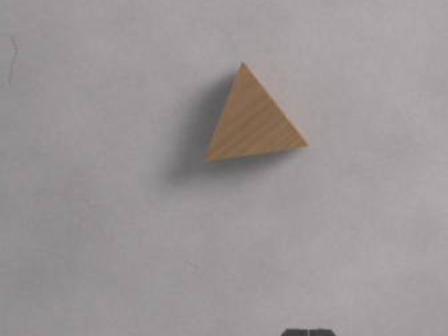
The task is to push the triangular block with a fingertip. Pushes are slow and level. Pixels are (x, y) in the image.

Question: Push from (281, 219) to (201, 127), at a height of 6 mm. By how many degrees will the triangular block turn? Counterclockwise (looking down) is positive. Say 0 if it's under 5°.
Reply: -43
